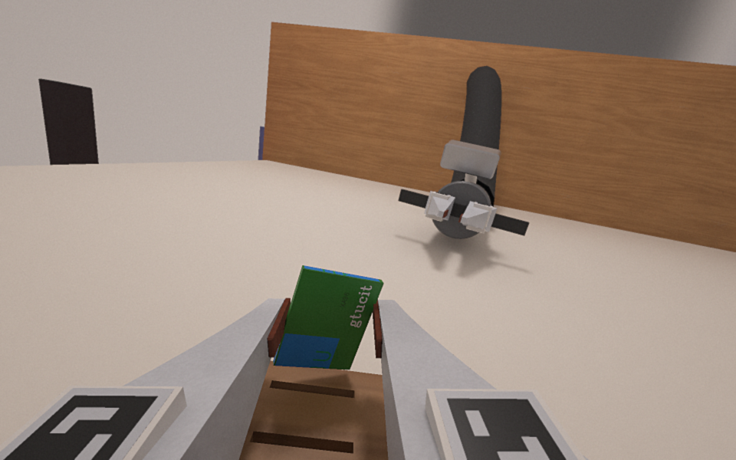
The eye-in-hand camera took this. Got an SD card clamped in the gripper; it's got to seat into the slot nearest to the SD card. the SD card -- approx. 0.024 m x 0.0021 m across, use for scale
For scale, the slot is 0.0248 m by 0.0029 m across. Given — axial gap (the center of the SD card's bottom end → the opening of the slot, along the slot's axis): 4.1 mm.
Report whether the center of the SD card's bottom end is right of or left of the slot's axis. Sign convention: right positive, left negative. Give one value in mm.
-1.0
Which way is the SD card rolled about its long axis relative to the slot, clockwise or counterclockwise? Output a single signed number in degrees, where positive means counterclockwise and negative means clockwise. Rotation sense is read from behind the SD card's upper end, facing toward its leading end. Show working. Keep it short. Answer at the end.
Across its leading end, its midline runs from (272, 363) to (348, 368)
Matched to the slot, that would run from (274, 355) to (350, 376)
So it's rolled about 16° counterclockwise
So: +16
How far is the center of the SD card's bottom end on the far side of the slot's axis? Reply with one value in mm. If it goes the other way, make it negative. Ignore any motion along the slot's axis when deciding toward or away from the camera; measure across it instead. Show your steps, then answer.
Leading end at (312, 365), slot at (312, 389)
Gap along the axis ≈ 4.1 mm
Pushed straight in, it lands at (311, 376)
Its miss has a component of 12.2 px away from the camera
Scale that way ≈ 2.52 px/mm
Offset = 12.2 / 2.52 = 4.8 mm
So: +4.8
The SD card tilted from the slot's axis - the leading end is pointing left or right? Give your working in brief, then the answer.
Leading end at (312, 365)
30 mm back along its center line: (342, 280)
If it were straight, that would be at (325, 277)
The difference has a component of 18.1 px right
At about 3.61 px/mm, that's 18.1 / 3.61 = 5.0 mm
Its upper end leans asin(5.0 / 30) = 10° that way, so its leading end points left
So: Left
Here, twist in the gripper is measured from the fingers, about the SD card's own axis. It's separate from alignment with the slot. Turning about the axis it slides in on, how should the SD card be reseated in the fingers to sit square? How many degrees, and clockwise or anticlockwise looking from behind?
17 degrees clockwise
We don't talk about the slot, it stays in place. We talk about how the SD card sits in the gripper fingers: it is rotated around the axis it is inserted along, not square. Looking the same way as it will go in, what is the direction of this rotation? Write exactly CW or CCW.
CCW
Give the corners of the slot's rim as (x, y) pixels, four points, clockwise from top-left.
(271, 380), (354, 390), (354, 398), (269, 387)
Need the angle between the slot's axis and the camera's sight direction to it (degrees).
46°
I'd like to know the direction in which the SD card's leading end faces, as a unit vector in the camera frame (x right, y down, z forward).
[-0.32, 0.91, 0.27]
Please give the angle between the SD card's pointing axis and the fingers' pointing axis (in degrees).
91°
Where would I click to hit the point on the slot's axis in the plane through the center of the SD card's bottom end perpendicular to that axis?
(314, 377)
